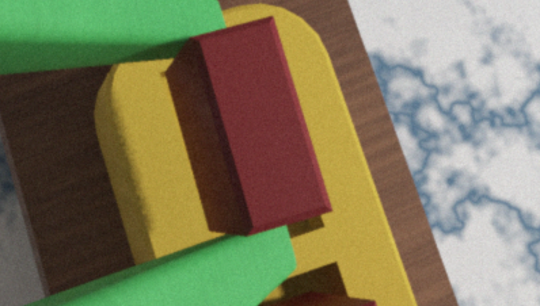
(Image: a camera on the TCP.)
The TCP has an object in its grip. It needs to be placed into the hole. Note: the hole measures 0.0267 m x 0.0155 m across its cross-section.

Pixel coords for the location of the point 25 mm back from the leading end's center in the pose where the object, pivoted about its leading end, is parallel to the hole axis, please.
(271, 114)
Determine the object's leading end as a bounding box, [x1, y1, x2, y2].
[171, 62, 268, 223]
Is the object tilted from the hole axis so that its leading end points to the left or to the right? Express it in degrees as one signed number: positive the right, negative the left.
+3
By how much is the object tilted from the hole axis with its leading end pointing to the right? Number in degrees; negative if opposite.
+3
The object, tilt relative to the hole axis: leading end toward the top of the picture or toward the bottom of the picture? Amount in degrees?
up, 2 degrees
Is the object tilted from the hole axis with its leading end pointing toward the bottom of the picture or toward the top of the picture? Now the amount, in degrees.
up, 2 degrees
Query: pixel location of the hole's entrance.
(241, 149)
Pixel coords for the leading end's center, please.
(219, 141)
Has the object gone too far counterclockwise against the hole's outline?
No
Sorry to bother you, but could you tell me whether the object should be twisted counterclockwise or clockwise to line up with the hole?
Counterclockwise
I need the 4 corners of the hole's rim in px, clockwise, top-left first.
(159, 72), (262, 42), (325, 227), (219, 262)
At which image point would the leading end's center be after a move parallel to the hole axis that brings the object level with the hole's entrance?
(202, 150)
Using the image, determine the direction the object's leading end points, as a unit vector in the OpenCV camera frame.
[-0.10, 0.22, 0.97]
